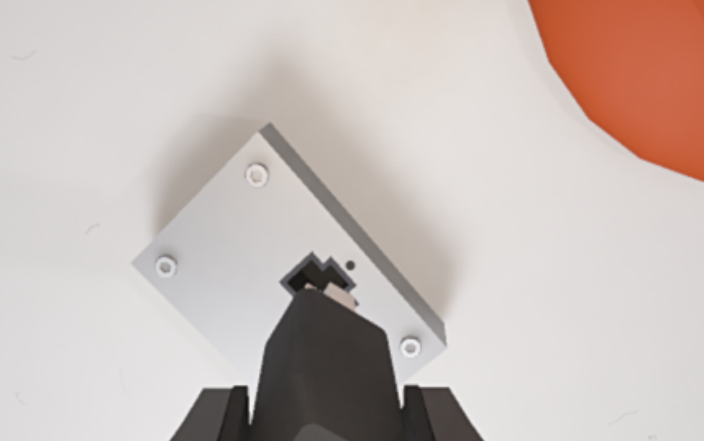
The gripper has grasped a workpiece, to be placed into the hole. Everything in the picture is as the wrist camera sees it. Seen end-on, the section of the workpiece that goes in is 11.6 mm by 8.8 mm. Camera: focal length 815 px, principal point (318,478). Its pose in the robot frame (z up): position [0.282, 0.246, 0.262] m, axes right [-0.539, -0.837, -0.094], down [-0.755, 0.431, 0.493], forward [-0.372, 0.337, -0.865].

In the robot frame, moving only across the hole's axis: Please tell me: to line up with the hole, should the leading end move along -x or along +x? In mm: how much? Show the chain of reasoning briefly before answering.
Move right ≈ -2.4 mm, along [-0.75, -0.66, 0.00]
Move farther from the camera ≈ 3.8 mm, along [-0.66, 0.75, 0.00]
x: -2.4 × -0.75 + 3.8 × -0.66 = -0.7 mm
Answer: -x, 0.7 mm
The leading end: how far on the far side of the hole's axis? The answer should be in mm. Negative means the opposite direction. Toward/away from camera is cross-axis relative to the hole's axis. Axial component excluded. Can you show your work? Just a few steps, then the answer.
Leading end at (325,314), hole at (319,292)
Gap along the axis ≈ 23.0 mm
Pushed straight in, it lands at (335,278)
Its miss has a component of 18.2 px closer to the camera
Scale that way ≈ 4.77 px/mm
Offset = 18.2 / 4.77 = 3.8 mm
Answer: -3.8
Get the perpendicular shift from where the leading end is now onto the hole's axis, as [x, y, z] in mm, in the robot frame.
[-0.7, 4.5, 0.0]
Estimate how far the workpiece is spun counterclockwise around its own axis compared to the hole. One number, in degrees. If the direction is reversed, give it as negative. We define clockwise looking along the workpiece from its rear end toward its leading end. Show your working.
Across its leading end, its midline runs from (298,298) to (353,330)
Matched to the hole, that would run from (303,291) to (347,337)
So it's rolled about 16° counterclockwise
Answer: +16
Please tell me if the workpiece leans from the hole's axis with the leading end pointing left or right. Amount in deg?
Left, 5 degrees
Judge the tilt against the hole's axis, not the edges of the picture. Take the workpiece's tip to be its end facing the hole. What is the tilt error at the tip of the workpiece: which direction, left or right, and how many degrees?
Left, 5°
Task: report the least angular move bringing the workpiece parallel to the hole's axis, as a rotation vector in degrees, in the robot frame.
[-4, 3, 0]
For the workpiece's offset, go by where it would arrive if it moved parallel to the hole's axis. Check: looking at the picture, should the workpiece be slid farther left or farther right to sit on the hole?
Farther left
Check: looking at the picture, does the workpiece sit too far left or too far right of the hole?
Too far right
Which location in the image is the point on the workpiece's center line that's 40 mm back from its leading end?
(326,408)
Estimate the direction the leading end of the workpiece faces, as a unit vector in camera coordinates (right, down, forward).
[0.01, -0.50, 0.87]
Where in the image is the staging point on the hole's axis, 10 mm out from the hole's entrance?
(314,308)
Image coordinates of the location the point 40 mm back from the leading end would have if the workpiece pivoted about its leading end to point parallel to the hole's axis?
(300,407)
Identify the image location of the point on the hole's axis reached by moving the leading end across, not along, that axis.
(307,330)
